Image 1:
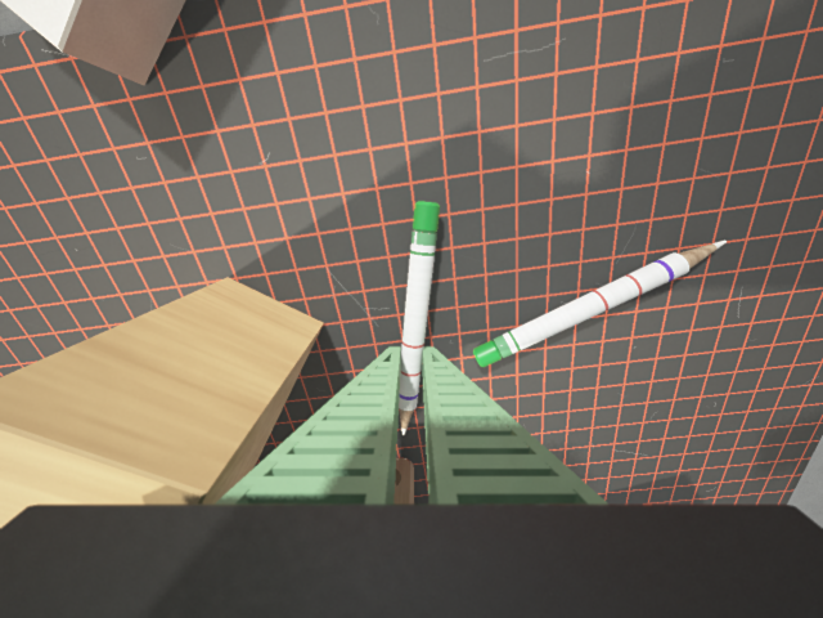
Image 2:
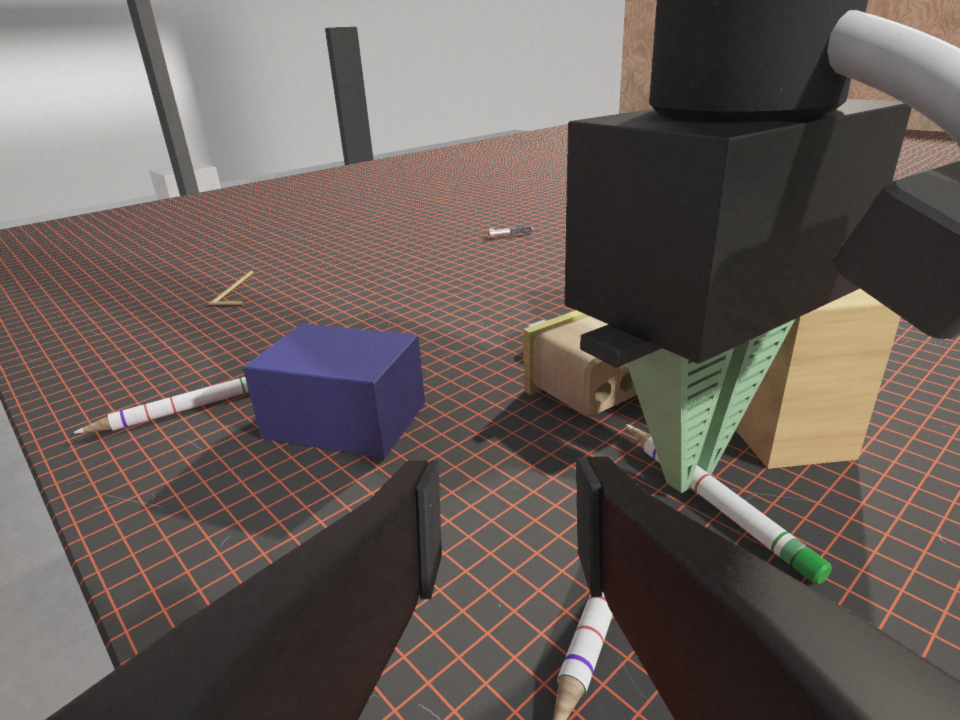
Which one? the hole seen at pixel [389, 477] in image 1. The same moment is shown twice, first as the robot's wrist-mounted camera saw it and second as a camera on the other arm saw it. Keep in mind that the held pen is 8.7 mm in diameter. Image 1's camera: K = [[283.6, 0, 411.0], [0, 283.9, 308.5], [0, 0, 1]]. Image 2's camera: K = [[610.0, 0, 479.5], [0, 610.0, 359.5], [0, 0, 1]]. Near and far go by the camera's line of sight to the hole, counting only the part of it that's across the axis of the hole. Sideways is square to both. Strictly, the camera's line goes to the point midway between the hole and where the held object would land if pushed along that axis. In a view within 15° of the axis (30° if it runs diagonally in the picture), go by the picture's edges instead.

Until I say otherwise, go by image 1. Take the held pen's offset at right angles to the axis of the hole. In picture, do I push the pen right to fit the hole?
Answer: No
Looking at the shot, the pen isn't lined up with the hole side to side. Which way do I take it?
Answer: Left
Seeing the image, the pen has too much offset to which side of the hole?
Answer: The right
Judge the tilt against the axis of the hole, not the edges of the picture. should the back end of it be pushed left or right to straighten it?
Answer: left
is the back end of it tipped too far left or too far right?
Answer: right
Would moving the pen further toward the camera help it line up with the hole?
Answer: Yes
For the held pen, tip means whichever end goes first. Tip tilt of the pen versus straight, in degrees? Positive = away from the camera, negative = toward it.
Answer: -2.5°
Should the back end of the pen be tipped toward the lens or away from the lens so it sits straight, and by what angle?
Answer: Toward the lens, 2.5°
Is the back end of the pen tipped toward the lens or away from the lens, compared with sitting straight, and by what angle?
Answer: Away from the lens, 2.5°
